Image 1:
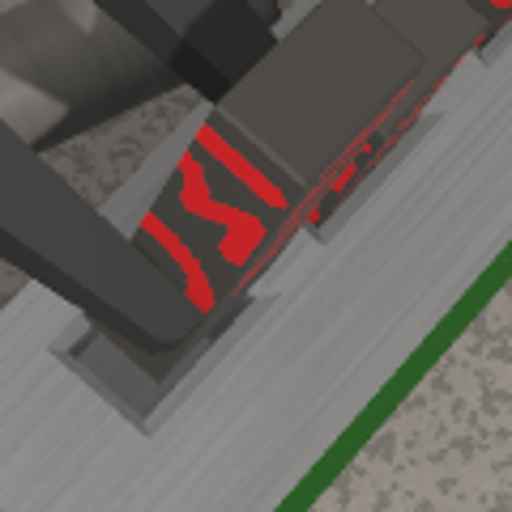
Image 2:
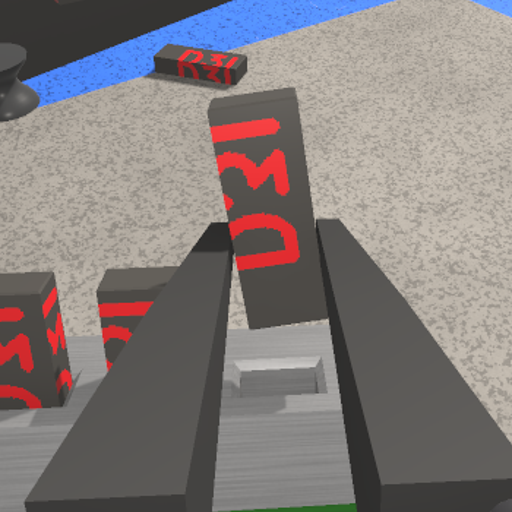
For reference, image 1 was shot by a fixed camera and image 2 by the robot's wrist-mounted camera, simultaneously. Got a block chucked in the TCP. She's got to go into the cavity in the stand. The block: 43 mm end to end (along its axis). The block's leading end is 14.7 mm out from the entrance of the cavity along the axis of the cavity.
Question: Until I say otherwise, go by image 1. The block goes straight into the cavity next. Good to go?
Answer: No. Tilt the block's back end 4.0° left and 5.8° toward the bottom of the picture, pivoting on its tip. Shift the block 1.7 mm right and 1.7 mm toward the top of the picture. Then guide it straight in.
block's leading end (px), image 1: (175, 293)
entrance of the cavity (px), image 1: (165, 320)
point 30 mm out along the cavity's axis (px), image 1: (230, 225)
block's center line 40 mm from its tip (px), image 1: (311, 100)
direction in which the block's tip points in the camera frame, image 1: [-0.31, 0.34, 0.89]
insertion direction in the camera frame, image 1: [-0.25, 0.25, 0.94]
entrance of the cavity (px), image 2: (278, 376)
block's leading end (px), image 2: (288, 313)
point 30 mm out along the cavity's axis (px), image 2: (273, 242)
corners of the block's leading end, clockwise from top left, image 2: (250, 307), (324, 296), (328, 320), (249, 331)
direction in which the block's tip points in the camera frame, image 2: [0.14, 0.92, 0.37]
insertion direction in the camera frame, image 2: [0.02, 0.93, 0.35]
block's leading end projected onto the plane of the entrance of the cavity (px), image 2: (289, 376)
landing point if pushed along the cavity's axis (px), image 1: (146, 336)
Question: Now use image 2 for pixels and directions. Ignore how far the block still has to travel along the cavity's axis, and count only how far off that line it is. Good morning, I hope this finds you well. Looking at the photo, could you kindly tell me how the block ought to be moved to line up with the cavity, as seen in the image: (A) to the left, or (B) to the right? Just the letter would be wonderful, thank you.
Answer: A
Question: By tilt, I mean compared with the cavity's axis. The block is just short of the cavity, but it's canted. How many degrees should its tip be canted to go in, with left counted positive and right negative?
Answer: +6.9°
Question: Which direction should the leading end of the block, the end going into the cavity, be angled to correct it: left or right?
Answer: left
